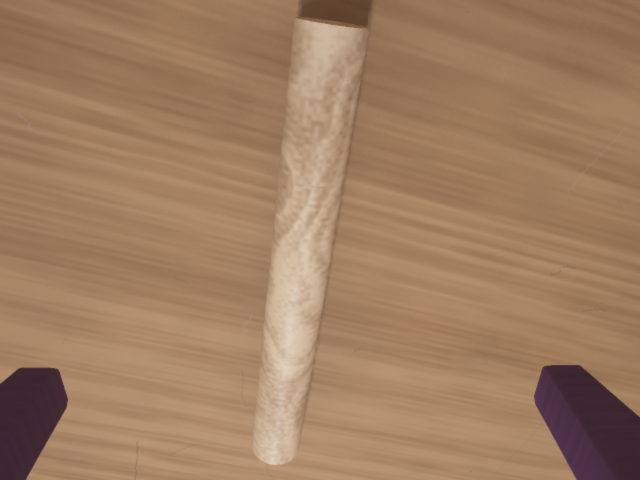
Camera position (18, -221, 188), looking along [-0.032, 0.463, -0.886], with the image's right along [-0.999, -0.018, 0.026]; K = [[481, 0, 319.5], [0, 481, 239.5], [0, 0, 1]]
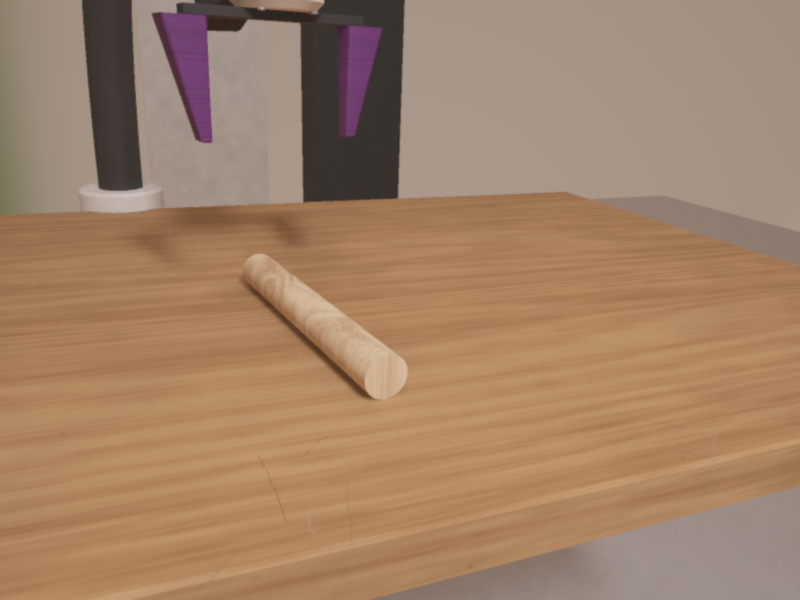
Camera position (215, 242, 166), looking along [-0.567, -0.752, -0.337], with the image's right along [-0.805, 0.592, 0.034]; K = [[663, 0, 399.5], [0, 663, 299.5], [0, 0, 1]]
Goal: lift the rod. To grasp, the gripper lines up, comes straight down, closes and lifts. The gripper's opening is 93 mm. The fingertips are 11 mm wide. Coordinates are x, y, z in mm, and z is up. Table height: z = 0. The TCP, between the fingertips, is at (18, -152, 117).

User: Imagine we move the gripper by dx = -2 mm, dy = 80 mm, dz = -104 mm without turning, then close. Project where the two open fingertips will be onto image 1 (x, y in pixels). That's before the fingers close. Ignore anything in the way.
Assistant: (207, 350) and (407, 349)

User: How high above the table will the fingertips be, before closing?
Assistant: 13 mm

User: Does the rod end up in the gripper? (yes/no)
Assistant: yes
